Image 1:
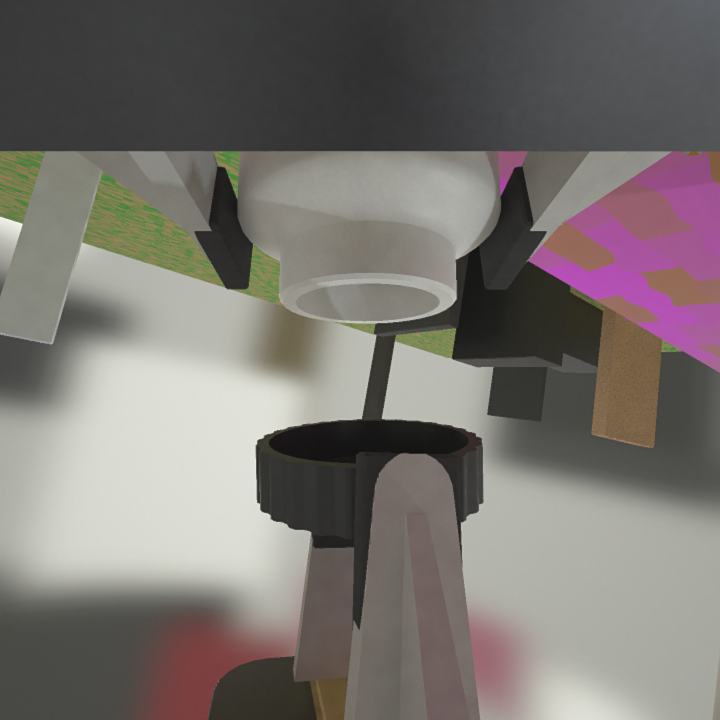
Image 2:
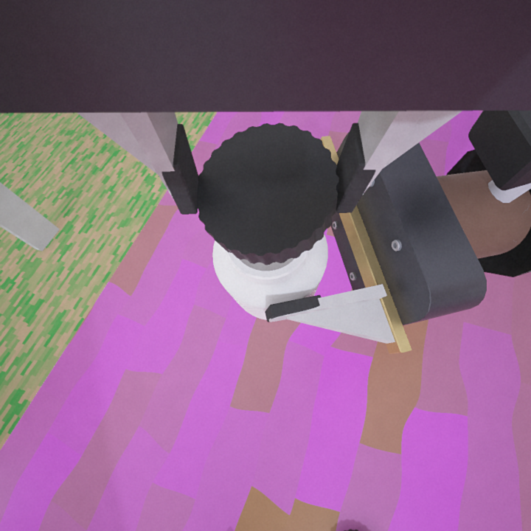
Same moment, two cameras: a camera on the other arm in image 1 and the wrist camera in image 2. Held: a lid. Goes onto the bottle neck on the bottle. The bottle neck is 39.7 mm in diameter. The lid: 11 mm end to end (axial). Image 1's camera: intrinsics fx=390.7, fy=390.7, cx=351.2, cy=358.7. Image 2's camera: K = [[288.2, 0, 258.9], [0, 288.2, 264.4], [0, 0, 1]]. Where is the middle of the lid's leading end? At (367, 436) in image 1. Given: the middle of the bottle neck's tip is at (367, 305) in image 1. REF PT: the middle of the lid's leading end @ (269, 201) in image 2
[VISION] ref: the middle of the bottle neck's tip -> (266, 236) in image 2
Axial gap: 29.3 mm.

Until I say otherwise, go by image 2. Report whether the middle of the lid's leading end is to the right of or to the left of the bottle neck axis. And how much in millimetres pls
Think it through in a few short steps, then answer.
Leading end at (269, 201), bottle neck at (266, 236)
Gap along the axis ≈ 29.3 mm
Pushed straight on, it lands at (273, 234)
Its miss has a component of 6.4 px right
Scale that way ≈ 2.23 px/mm
Offset = 6.4 / 2.23 = 2.9 mm
Final answer: Right, 2.9 mm

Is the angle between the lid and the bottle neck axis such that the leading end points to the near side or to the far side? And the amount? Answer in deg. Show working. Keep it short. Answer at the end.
Leading end at (269, 201)
10 mm back along its center line: (263, 187)
If it were straight, that would be at (267, 185)
The difference has a component of 1.1 px to the near side
At about 2.7 px/mm, that's 1.1 / 2.7 = 0.4 mm
Its back end leans asin(0.4 / 10) = 2° that way, so its leading end points to the far side
Final answer: Far side, 2 degrees

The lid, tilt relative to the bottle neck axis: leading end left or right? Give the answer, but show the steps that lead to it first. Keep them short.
Leading end at (269, 201)
10 mm back along its center line: (263, 187)
If it were straight, that would be at (267, 185)
The difference has a component of 4.0 px left
At about 3.13 px/mm, that's 4.0 / 3.13 = 1.3 mm
Its back end leans asin(1.3 / 10) = 7° that way, so its leading end points right
Final answer: Right

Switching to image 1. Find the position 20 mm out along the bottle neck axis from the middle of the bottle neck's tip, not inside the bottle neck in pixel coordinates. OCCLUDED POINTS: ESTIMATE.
(367, 393)

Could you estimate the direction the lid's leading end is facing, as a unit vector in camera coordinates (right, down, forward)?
[-0.02, -1.00, -0.01]

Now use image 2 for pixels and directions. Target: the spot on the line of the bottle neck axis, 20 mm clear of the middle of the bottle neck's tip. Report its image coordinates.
(263, 215)

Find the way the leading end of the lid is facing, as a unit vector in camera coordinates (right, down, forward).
[0.21, 0.25, 0.95]

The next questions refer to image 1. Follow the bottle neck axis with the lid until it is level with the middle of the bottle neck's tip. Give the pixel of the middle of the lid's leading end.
(367, 302)

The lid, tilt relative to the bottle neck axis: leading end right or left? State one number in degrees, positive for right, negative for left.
-1

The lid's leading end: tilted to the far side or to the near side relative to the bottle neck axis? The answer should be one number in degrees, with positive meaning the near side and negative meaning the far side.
+8

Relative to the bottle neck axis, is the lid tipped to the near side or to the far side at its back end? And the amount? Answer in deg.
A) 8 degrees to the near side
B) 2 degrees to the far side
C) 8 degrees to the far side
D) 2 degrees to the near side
C
